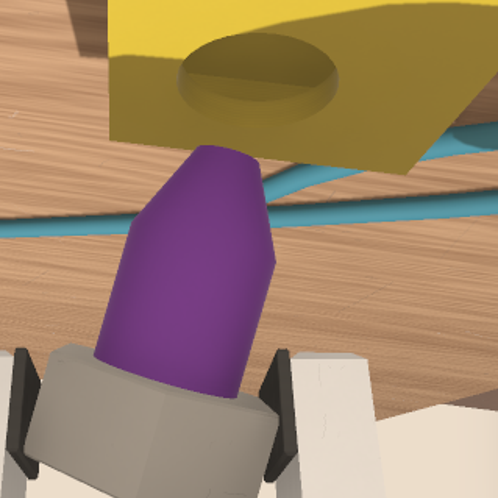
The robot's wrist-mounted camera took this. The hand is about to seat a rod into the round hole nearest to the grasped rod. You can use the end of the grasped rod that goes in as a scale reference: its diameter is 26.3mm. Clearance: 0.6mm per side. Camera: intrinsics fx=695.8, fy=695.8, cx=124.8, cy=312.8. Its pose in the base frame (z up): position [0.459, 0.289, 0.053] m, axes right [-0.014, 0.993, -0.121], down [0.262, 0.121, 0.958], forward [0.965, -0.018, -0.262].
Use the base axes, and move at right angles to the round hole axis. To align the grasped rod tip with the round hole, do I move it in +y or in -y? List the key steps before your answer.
Move right ≈ 3.8 mm, along [-0.13, 0.99, 0.00]
Move away from the camera ≈ -4.5 mm, along [0.99, 0.13, 0.00]
y: 3.8 × 0.99 + -4.5 × 0.13 = 3.2 mm
So: +y
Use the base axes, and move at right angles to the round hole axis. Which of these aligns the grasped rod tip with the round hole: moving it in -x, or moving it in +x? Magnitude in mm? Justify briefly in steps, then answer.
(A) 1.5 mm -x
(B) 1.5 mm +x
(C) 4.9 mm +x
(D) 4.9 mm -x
Move right ≈ 3.8 mm, along [-0.13, 0.99, 0.00]
Move away from the camera ≈ -4.5 mm, along [0.99, 0.13, 0.00]
x: 3.8 × -0.13 + -4.5 × 0.99 = -4.9 mm
So: D
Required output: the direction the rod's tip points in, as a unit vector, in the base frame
[-0.28, 0.16, -0.95]
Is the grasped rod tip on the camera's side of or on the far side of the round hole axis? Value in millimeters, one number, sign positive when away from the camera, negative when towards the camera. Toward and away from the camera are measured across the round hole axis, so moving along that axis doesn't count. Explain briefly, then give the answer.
Tip at [227, 156], round hole at [255, 85]
Gap along the axis ≈ 11.4 mm
Pushed straight in, it lands at [233, 99]
Its miss has a component of 14.7 px away from the camera
Scale that way ≈ 3.3 px/mm
Offset = 14.7 / 3.3 = 4.5 mm
So: +4.5
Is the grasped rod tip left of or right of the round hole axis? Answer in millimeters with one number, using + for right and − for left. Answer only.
-3.8
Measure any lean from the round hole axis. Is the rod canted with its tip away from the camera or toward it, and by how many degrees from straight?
Tip toward the camera, 15°
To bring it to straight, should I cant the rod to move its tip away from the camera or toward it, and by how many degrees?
Tip away from the camera, 15°
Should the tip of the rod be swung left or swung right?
It should be swung left.
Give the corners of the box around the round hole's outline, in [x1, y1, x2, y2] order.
[176, 32, 338, 127]
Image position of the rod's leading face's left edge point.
[196, 148]
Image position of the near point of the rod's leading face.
[226, 147]
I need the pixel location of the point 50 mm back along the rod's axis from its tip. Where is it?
[149, 429]
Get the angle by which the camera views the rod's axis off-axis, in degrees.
77°
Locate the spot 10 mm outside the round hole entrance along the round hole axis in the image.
[251, 137]
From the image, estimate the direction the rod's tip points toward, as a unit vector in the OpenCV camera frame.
[0.28, -0.96, -0.02]
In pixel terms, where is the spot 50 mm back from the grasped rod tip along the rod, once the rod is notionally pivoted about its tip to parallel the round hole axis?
[201, 443]
